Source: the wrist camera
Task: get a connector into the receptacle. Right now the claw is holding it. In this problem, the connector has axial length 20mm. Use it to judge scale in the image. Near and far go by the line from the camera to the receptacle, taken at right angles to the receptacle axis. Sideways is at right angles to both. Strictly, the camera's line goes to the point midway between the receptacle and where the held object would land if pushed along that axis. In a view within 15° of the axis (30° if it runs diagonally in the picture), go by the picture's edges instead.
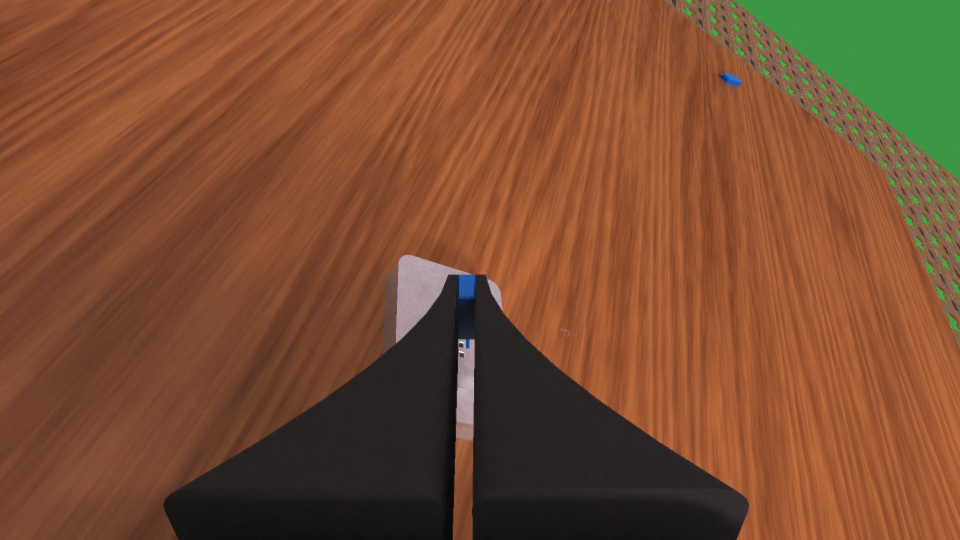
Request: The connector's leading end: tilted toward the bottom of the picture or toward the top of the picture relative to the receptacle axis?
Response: Down
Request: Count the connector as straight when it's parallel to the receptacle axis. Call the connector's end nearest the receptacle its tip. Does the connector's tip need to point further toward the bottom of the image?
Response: No
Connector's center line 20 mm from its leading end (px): x=466, y=286
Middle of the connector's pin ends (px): x=468, y=342
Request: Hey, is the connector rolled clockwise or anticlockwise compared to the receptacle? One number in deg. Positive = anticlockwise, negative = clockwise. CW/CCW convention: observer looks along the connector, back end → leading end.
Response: -3
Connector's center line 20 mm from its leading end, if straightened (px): x=516, y=294
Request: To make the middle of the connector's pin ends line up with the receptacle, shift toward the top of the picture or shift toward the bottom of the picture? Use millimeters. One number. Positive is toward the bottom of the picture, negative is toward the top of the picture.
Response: +0.2
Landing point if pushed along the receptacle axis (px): x=461, y=349
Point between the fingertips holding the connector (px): x=467, y=294
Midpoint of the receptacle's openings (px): x=461, y=349
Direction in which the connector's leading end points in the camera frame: [0.00, 0.64, 0.77]
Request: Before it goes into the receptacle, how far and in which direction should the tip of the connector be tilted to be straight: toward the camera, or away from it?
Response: 19° toward the camera
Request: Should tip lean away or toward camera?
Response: toward
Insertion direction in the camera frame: [-0.50, 0.56, 0.66]
